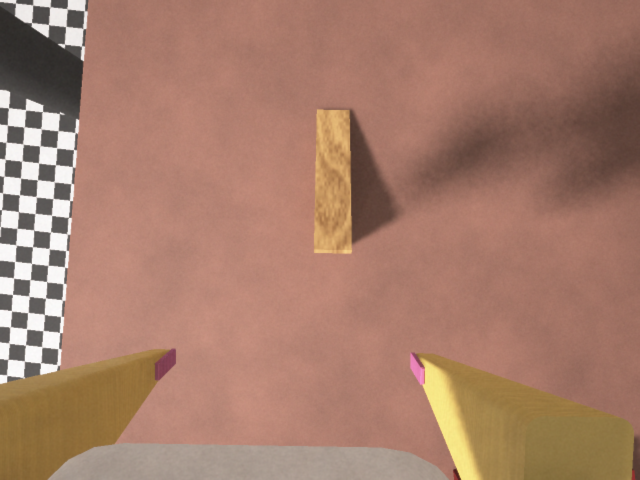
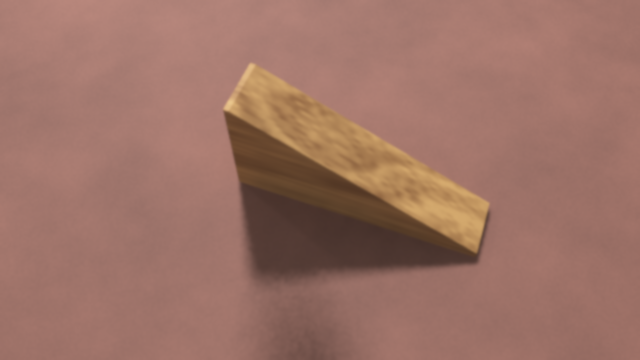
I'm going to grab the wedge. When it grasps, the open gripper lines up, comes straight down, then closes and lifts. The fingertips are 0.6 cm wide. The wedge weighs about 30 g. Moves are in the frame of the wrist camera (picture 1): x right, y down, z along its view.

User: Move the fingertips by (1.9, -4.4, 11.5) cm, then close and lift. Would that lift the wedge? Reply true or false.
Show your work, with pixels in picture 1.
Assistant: Open fingertips: (269, 236) and (399, 238)
Their height above the table: 1.8 cm
Way in: clear.
The fingers overlap it by 2.5 cm from their tips.
Width at the pads: 2.1 cm
Once gripped, the pads press on it head-on.
Weight: about 30 g
Center of mass: (332, 198), 2.6 cm horizontally from the middle of where it's gripped
The pads can hold that.
Answer: true
